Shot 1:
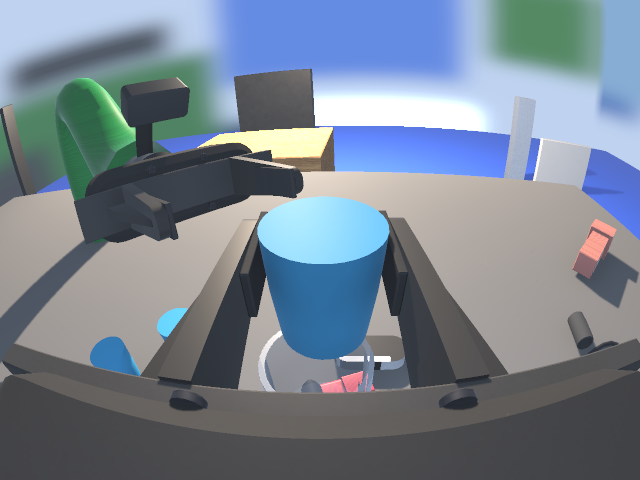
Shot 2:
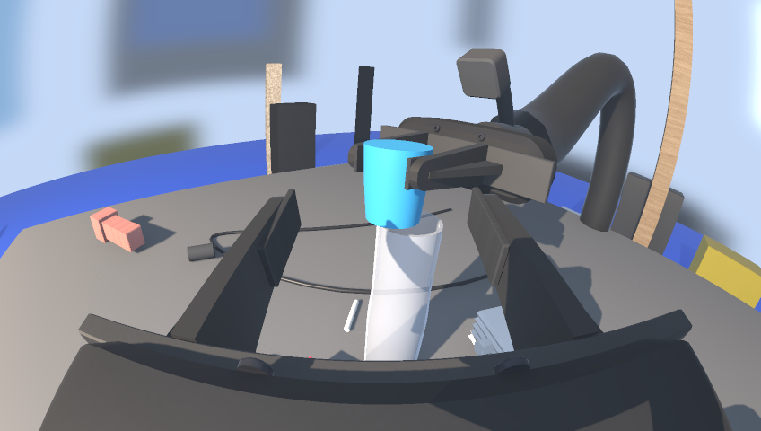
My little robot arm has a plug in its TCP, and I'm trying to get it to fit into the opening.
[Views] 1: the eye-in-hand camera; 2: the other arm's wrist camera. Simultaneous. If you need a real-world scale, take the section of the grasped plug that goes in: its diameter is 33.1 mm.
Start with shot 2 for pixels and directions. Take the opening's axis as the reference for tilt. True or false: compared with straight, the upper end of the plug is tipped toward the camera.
False

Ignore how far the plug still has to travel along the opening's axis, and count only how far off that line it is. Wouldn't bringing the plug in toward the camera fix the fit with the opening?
No

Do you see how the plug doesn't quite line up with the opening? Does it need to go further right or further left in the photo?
It needs to go further right.

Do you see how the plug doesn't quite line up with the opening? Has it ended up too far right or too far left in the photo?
It's ended up too far left.
